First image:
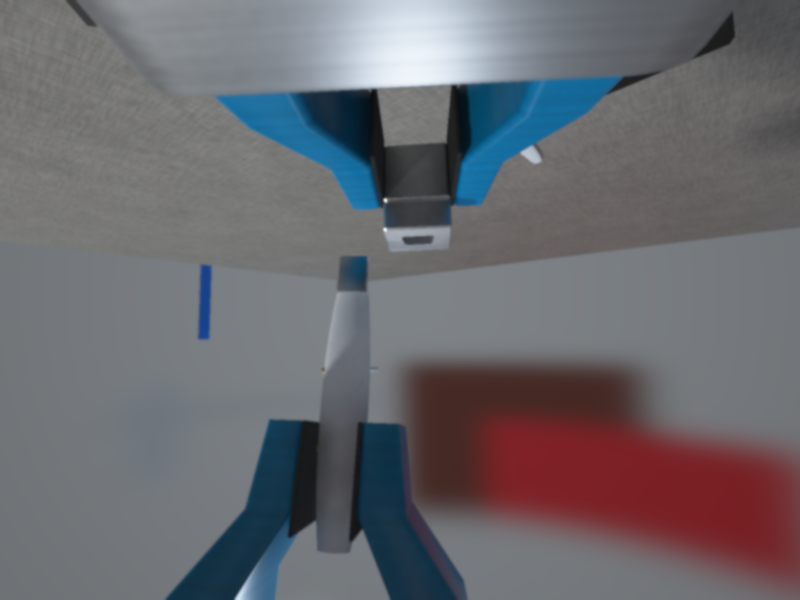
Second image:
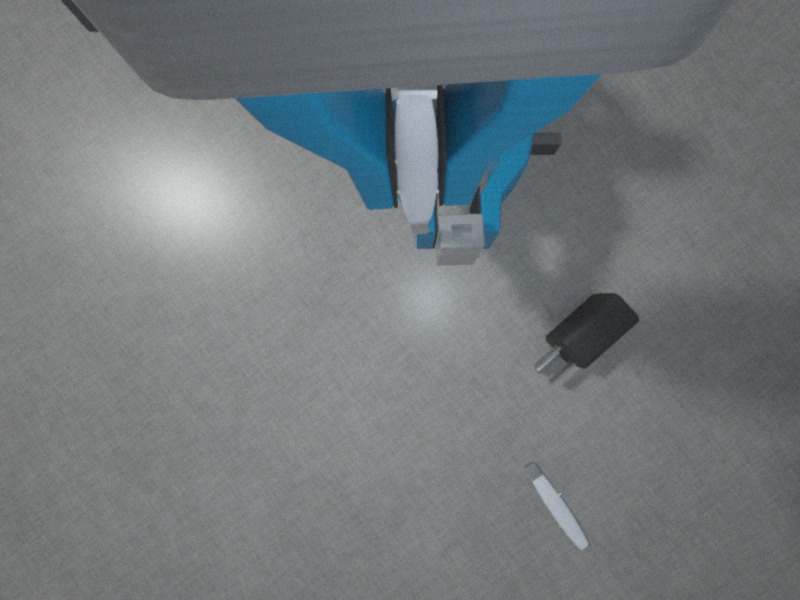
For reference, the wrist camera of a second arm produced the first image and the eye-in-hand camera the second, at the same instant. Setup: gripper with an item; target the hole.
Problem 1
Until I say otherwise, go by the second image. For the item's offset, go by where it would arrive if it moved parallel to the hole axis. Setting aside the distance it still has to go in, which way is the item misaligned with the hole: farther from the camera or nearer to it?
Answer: Nearer
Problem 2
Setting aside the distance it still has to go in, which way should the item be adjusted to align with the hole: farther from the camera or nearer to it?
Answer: Farther
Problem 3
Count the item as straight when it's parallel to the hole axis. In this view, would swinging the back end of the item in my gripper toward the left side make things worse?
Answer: Yes
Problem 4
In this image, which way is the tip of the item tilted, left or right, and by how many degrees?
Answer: Right, 3 degrees
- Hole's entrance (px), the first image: (418, 240)
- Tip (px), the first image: (355, 259)
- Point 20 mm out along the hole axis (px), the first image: (420, 319)
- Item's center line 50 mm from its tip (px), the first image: (338, 482)
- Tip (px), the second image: (419, 228)
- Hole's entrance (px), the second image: (462, 230)
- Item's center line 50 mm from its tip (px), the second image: (415, 141)
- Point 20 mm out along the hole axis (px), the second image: (471, 205)
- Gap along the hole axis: 0.004 m
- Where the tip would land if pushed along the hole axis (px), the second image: (419, 232)
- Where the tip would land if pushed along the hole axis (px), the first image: (355, 244)
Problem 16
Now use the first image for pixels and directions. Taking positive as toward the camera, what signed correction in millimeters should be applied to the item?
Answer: +2 mm
